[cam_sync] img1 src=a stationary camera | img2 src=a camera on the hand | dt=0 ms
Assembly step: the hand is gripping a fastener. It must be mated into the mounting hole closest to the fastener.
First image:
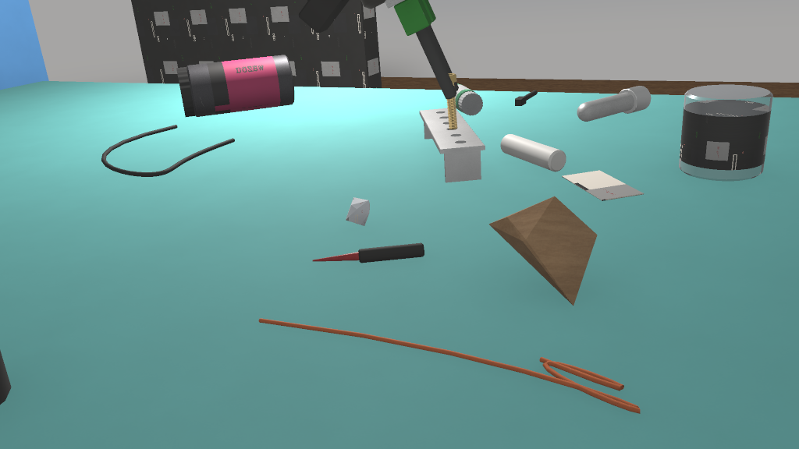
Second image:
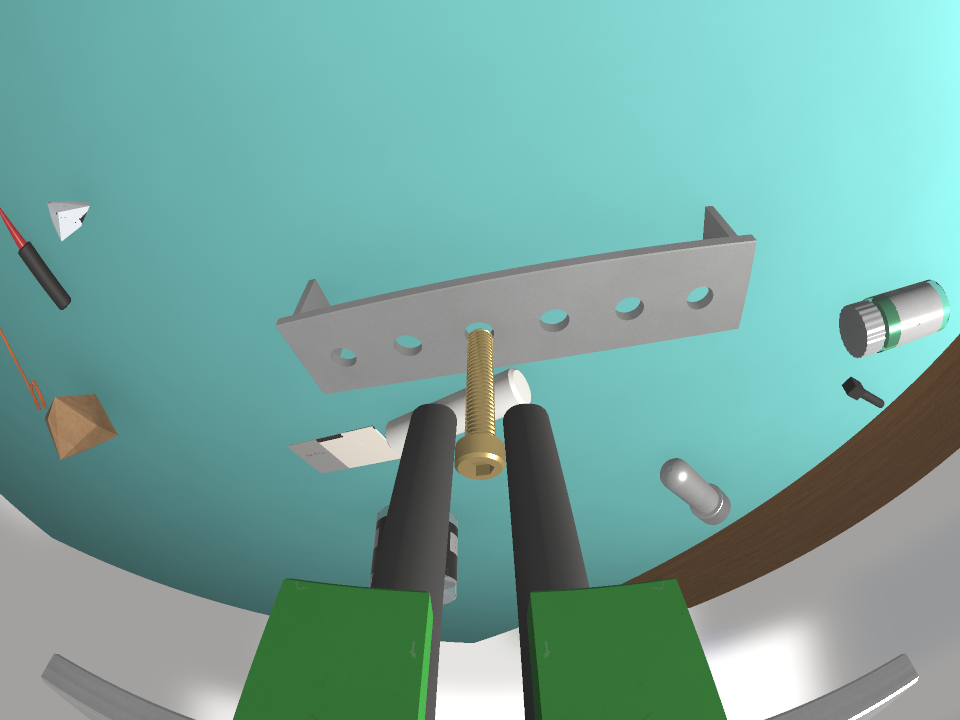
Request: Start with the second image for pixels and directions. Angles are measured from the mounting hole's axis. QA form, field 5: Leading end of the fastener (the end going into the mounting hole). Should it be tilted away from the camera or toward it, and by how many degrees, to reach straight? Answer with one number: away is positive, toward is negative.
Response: -2°
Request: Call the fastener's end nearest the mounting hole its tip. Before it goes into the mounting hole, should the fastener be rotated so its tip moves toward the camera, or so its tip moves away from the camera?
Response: It should be rotated so its tip moves toward the camera.
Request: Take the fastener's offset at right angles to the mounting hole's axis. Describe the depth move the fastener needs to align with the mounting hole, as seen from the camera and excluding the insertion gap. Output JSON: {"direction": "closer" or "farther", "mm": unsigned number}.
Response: {"direction": "closer", "mm": 1.4}
